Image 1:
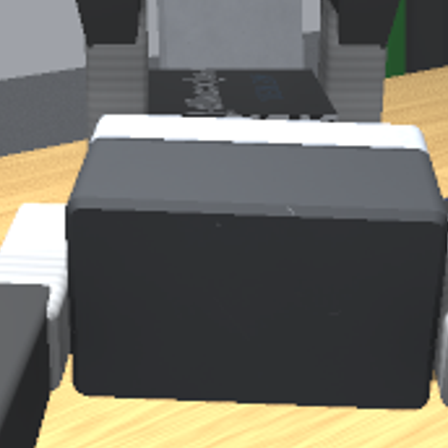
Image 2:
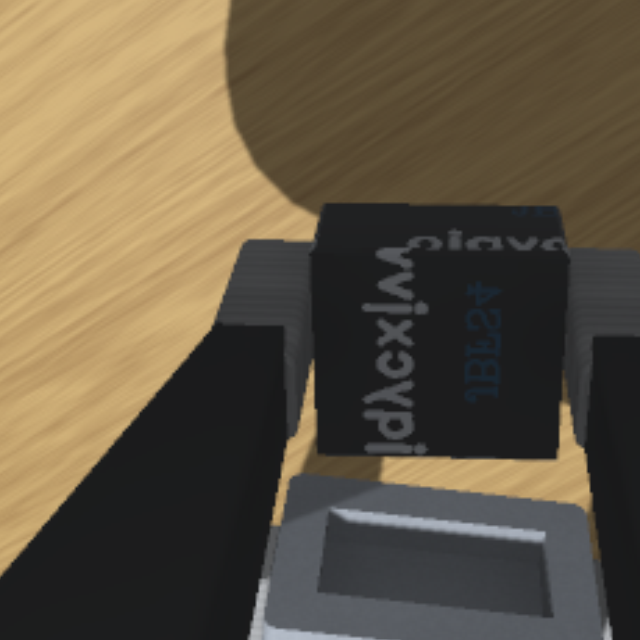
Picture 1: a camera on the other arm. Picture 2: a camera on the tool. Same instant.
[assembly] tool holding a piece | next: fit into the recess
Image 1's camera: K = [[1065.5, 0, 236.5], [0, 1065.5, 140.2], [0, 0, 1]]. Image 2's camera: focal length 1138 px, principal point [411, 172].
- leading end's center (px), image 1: [243, 157]
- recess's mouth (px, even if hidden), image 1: [257, 211]
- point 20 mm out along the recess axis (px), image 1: [259, 148]
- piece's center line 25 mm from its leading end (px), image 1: [230, 109]
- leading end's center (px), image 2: [437, 428]
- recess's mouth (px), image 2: [436, 560]
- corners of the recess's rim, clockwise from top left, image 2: [328, 507], [545, 531], [553, 618], [316, 592]
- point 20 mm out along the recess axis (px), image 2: [456, 443]
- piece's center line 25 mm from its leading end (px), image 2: [439, 245]
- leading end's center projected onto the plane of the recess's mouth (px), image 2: [418, 548]
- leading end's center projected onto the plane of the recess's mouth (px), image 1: [238, 222]

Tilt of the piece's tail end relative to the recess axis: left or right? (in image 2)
left

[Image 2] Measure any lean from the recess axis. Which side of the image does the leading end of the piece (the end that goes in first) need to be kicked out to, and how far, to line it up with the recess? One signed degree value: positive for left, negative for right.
7°

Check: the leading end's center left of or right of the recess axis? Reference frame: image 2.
left

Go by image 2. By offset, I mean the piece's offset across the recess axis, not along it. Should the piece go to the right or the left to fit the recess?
It should go to the right.

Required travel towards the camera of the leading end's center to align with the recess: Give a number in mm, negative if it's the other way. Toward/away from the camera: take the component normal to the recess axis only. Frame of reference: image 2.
1.5

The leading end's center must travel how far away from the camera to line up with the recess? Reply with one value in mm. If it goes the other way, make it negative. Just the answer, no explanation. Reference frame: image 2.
-1.5

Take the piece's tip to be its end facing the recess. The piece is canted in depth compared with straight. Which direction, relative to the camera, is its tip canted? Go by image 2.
Toward the camera

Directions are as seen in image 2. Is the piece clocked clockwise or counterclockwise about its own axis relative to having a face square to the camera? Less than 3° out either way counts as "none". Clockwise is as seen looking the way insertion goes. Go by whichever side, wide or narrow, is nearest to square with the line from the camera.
none

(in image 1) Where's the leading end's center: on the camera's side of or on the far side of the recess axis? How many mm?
far side, 1.8 mm

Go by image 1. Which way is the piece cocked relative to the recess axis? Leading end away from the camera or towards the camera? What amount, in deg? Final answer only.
towards, 6°
